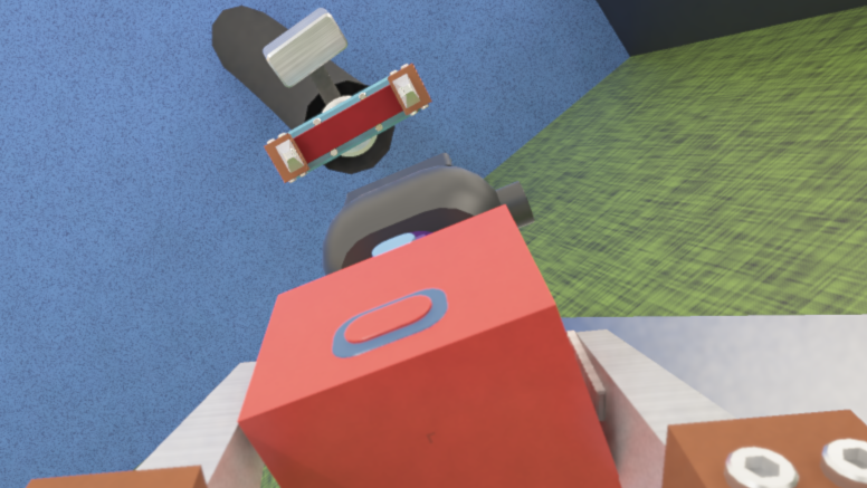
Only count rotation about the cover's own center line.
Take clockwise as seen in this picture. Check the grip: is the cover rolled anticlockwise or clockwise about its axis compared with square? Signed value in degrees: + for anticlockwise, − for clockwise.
17.5
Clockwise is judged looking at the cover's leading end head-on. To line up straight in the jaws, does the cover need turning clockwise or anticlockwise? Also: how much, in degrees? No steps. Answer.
17.5 deg anticlockwise
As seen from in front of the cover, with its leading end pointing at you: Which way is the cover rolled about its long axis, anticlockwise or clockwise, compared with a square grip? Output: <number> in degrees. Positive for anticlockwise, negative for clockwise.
-17.5
